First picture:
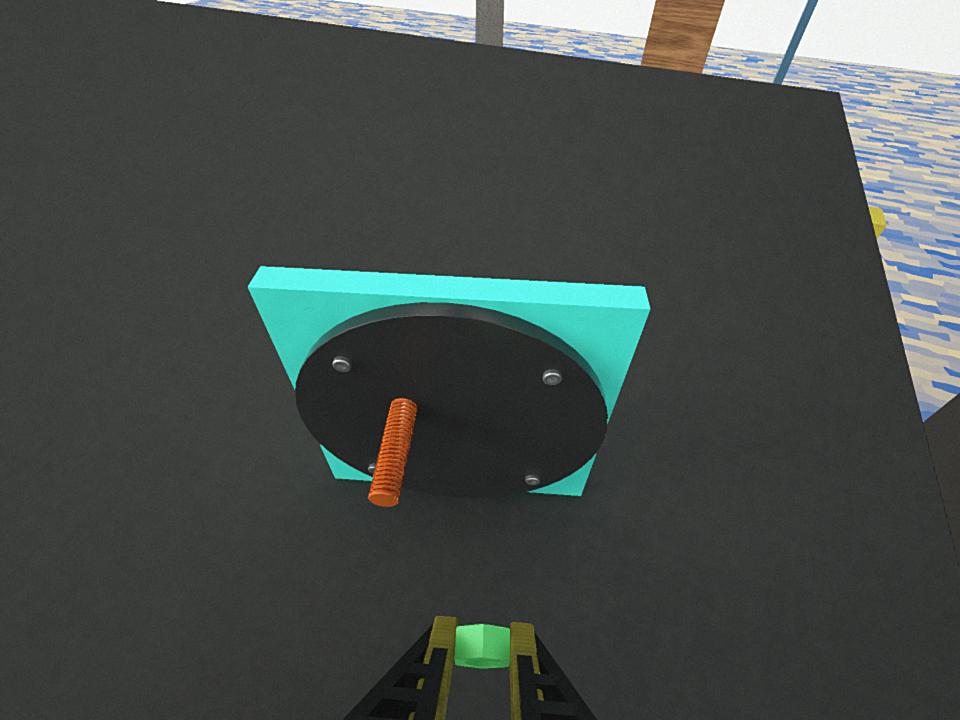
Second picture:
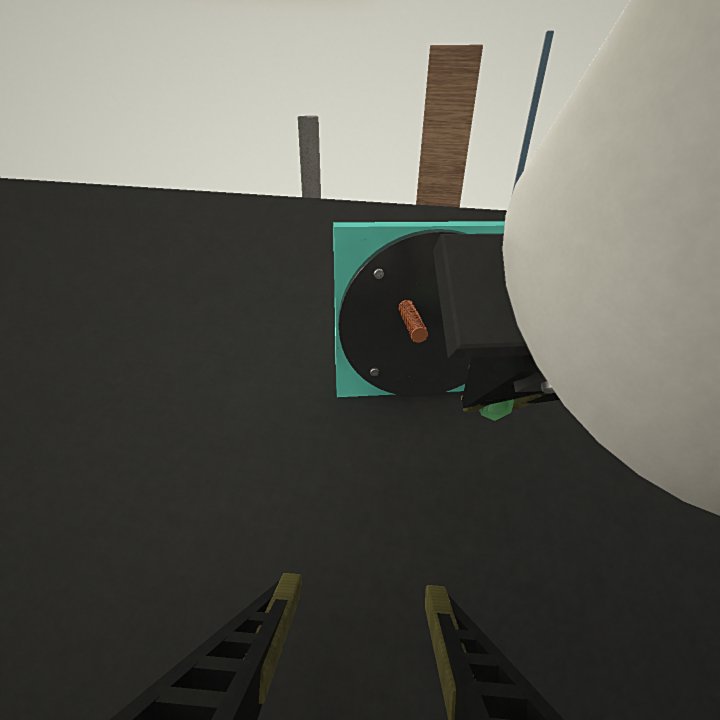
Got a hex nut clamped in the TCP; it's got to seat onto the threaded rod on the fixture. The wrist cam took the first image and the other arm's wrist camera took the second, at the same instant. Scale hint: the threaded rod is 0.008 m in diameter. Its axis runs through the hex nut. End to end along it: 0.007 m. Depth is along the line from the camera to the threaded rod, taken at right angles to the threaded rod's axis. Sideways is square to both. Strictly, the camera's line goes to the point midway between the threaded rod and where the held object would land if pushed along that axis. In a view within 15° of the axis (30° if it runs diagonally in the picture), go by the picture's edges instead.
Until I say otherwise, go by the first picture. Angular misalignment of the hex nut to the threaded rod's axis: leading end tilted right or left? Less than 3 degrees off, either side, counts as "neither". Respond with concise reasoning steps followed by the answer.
Leading end at [482, 630]
10 mm back along its center line: [481, 679]
If it were straight, that would be at [479, 679]
The difference has a component of 1.9 px right
At about 4.3 px/mm, that's 1.9 / 4.3 = 0.4 mm
Its rear end leans asin(0.4 / 10) = 2° that way, so its leading end points left
So: neither
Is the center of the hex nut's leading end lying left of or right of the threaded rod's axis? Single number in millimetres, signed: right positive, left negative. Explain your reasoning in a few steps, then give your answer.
Leading end at [482, 630], threaded rod at [383, 500]
Gap along the axis ≈ 23.6 mm
Pushed straight on, it lands at [488, 535]
Its miss has a component of 109.1 px right
Scale that way ≈ 3.76 px/mm
Offset = 109.1 / 3.76 = 29.0 mm
So: +29.0
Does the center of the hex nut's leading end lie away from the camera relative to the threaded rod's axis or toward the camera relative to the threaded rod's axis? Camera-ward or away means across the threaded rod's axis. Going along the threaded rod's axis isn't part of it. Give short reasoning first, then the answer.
The first picture: leading end at [482, 630], threaded rod at [383, 500]
The second picture: leading end at [491, 396], threaded rod at [419, 335]
Let g be the gap along the axis, d the offset away from the first picture's camera, and s the offset to the right in the first picture
s ≈ 29.0 mm
In the first picture it looks 25.9 mm out along the axis: 0.91 g + 0.4 d - 0.05 s = 25.9
In the second picture it looks 16.2 mm across the axis (right is positive): -0.55 d + 0.83 s = 16.2
Solving: g = 23.8 mm, d = 14.3 mm
So: away
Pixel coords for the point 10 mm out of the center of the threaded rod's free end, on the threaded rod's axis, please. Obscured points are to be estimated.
[374, 539]
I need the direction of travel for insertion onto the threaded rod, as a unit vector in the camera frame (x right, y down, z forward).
[0.07, -0.74, 0.67]
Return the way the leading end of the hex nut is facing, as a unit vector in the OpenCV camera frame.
[0.03, -0.75, 0.66]
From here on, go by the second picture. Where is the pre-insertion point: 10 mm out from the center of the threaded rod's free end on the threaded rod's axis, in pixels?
[425, 346]
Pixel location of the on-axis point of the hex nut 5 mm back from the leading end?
[496, 404]
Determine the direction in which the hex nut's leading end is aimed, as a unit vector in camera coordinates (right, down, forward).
[-0.15, -0.54, 0.83]
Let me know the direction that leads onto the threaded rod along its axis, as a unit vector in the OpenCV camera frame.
[-0.10, -0.54, 0.84]
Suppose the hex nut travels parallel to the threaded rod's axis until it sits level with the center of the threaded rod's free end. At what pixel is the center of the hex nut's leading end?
[472, 366]
